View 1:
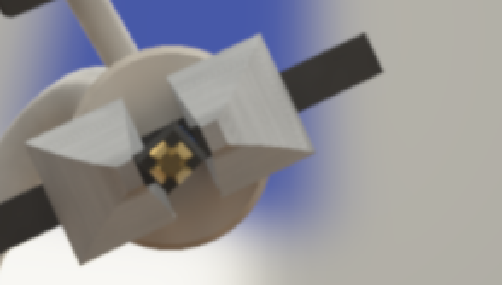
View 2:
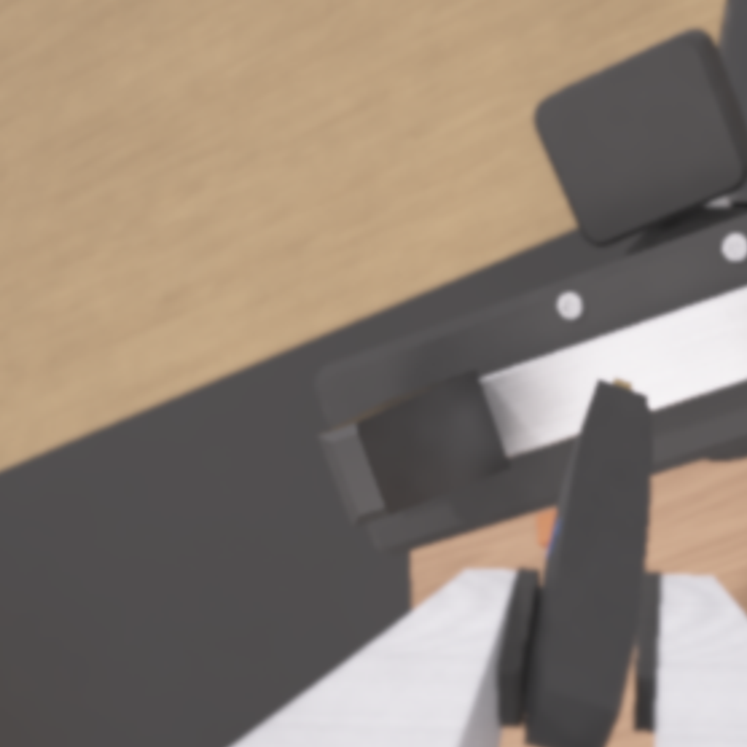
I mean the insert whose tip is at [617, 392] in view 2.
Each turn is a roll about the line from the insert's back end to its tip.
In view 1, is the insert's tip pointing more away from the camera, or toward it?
toward
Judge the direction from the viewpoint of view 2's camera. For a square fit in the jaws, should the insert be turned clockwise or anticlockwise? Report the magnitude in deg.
anticlockwise, 19°
